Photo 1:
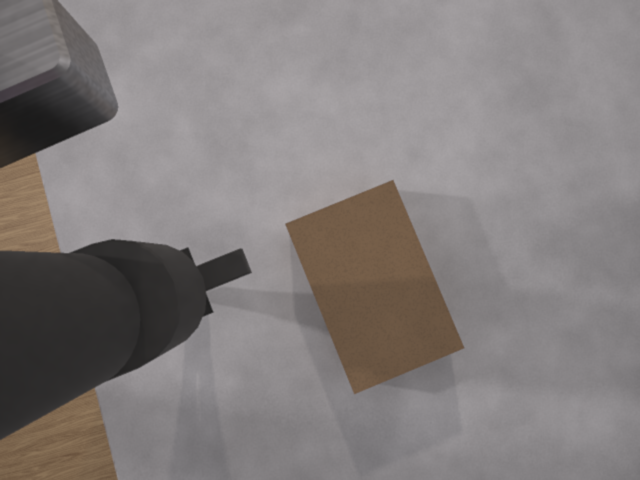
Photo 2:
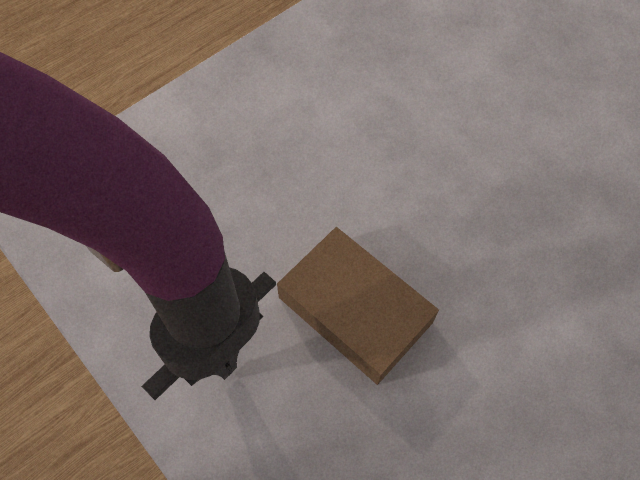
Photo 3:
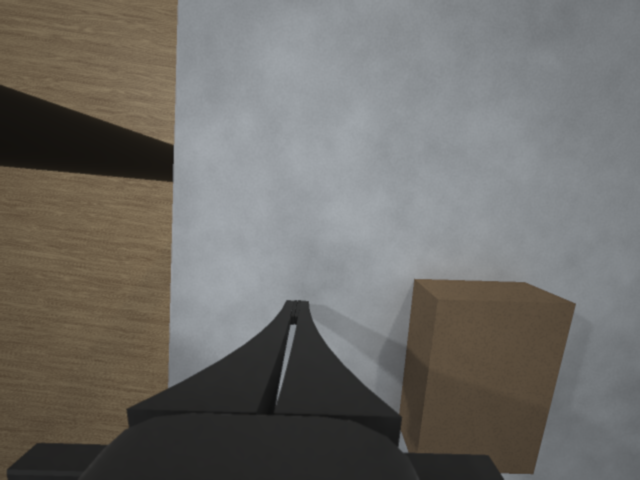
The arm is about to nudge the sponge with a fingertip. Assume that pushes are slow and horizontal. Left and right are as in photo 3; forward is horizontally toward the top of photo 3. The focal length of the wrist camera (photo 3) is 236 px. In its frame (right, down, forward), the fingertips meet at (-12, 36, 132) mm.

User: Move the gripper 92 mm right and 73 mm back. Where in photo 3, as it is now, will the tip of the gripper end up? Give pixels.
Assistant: (447, 414)

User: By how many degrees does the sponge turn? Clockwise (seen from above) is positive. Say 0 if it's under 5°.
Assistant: -32
